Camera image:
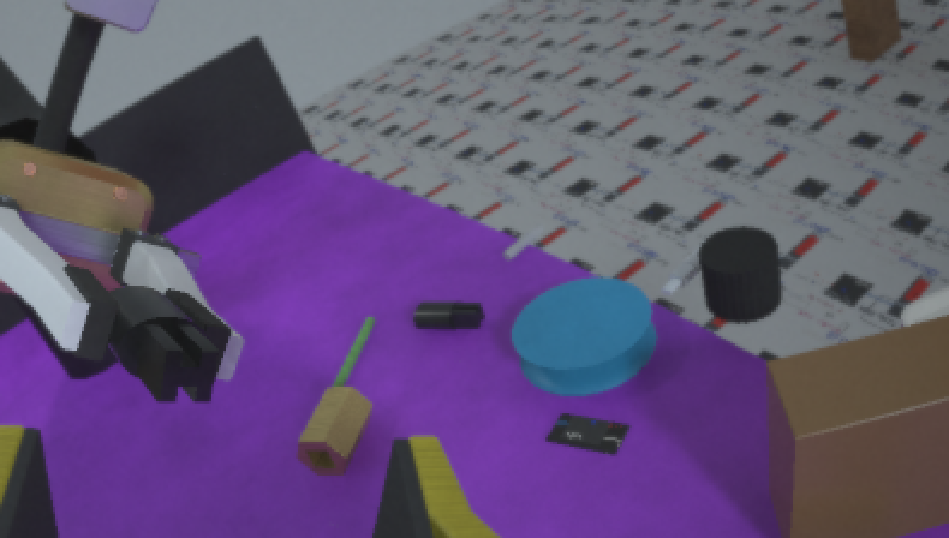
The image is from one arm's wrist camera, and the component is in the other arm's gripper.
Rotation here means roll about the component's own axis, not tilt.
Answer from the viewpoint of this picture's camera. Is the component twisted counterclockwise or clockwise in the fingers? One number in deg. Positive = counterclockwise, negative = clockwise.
10
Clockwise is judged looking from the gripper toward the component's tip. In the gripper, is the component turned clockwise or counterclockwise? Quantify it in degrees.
clockwise, 10°
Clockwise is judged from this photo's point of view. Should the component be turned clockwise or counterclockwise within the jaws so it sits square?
clockwise
